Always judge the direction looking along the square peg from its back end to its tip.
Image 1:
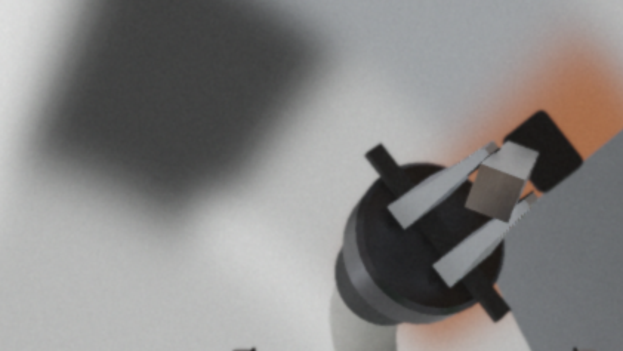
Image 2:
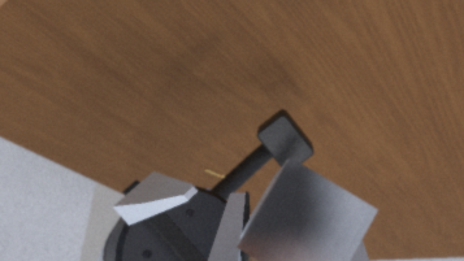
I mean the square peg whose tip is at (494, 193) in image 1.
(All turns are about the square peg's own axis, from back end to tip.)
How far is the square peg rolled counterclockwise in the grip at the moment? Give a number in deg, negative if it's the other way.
-31
